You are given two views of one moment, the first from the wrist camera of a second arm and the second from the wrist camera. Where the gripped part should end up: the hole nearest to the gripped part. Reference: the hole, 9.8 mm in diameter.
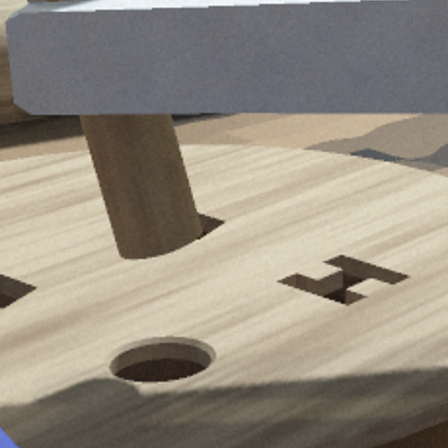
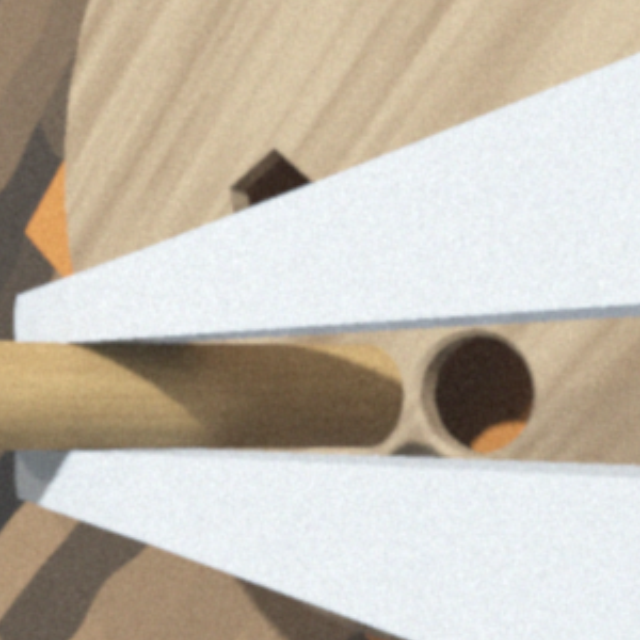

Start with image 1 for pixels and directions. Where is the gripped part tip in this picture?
(161, 242)
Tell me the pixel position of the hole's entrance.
(160, 358)
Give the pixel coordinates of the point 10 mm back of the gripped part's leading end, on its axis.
(134, 148)
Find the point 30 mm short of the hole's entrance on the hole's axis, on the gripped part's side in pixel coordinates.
(159, 73)
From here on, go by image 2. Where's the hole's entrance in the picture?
(471, 394)
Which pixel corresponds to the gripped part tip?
(366, 396)
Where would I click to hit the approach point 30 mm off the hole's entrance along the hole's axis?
(201, 398)
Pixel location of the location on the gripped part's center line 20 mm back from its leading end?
(133, 396)
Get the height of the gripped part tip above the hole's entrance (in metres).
0.0126
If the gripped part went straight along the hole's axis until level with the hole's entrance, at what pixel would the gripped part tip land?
(472, 394)
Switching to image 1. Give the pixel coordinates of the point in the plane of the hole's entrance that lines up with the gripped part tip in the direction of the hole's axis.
(161, 358)
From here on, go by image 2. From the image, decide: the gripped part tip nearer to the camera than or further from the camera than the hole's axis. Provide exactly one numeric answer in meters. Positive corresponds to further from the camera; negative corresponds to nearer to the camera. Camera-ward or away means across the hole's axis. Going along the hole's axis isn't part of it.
-0.0001
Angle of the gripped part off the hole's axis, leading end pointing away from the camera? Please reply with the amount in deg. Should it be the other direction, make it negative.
-13.9
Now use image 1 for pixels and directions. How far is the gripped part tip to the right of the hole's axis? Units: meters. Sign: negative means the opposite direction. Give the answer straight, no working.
0.0001
